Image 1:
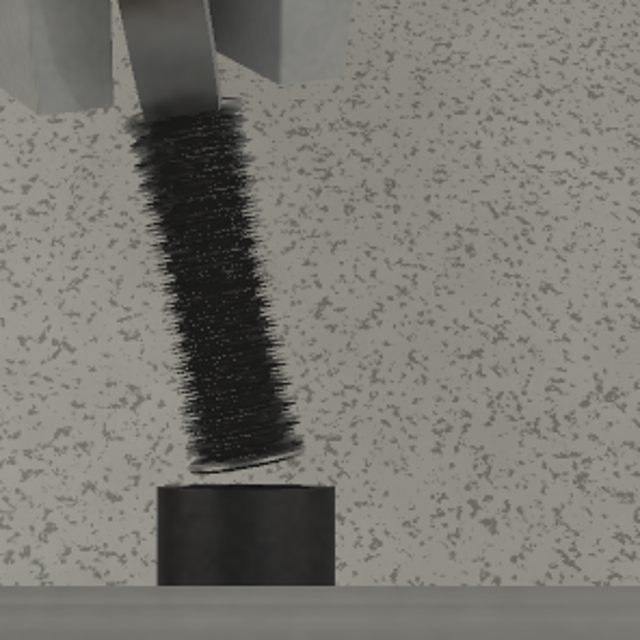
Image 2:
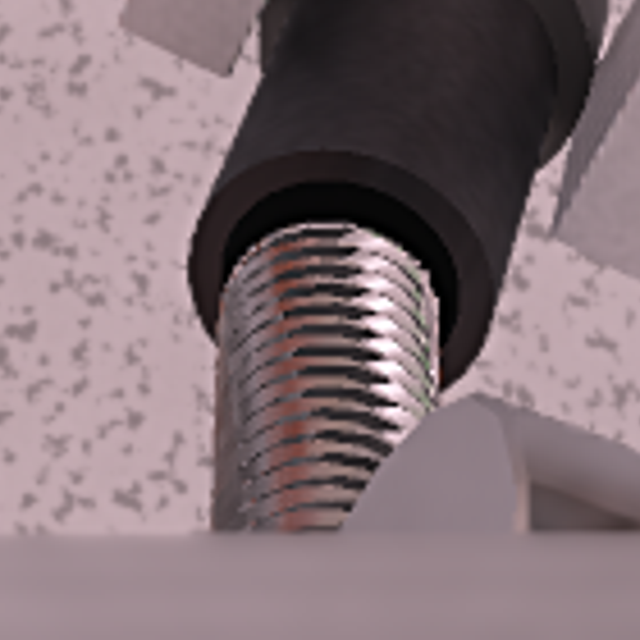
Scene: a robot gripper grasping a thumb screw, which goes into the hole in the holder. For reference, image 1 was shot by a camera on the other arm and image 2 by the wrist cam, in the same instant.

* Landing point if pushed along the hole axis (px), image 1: (248, 487)
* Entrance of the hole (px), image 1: (245, 487)
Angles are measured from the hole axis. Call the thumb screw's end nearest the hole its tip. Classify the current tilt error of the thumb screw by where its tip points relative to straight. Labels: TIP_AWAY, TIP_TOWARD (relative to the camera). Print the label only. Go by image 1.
TIP_AWAY
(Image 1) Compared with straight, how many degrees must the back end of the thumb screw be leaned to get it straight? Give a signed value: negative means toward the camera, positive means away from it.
+5°
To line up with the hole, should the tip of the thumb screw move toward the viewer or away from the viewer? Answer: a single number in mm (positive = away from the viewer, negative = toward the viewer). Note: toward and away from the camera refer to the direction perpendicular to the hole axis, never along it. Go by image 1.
-0.1
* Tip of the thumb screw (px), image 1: (248, 462)
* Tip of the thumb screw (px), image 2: (327, 308)
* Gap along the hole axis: 1.9 mm
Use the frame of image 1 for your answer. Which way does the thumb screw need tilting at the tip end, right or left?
Left
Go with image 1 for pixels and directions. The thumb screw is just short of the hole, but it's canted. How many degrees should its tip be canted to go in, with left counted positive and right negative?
+10°
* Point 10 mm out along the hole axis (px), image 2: (296, 406)
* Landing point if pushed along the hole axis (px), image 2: (335, 285)
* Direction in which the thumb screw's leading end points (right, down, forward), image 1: [0.18, 0.98, 0.08]
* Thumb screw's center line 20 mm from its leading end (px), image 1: (202, 215)
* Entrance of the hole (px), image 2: (339, 285)
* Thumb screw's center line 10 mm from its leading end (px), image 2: (328, 434)
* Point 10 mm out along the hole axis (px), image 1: (245, 362)
